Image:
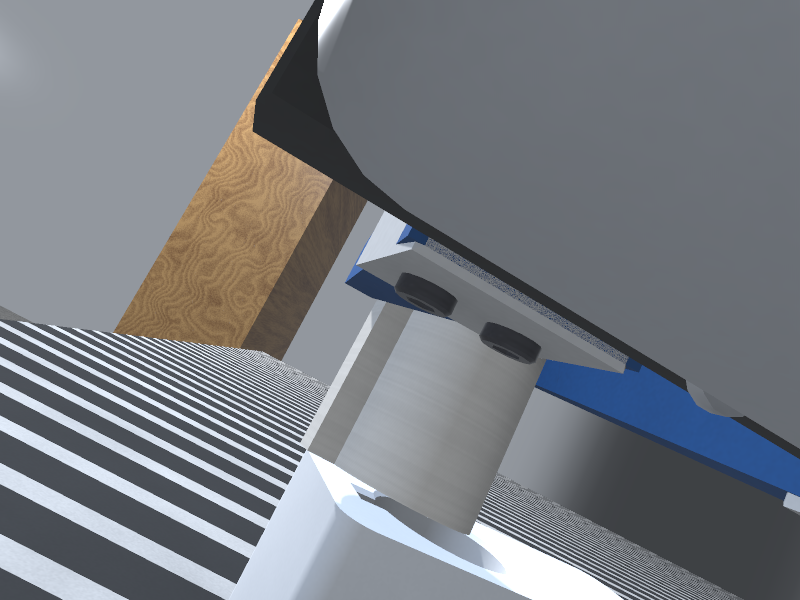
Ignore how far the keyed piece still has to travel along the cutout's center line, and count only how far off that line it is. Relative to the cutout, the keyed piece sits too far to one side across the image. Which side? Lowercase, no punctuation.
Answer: left

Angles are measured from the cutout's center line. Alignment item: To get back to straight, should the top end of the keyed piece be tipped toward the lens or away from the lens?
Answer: The top end should be tipped 6° toward the lens.

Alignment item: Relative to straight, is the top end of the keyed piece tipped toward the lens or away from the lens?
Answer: The top end is tipped 6° away from the lens.

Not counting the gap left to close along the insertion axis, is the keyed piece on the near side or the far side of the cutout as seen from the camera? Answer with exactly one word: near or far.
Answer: near

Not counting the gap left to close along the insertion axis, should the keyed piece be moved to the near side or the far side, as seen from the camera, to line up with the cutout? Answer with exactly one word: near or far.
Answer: far
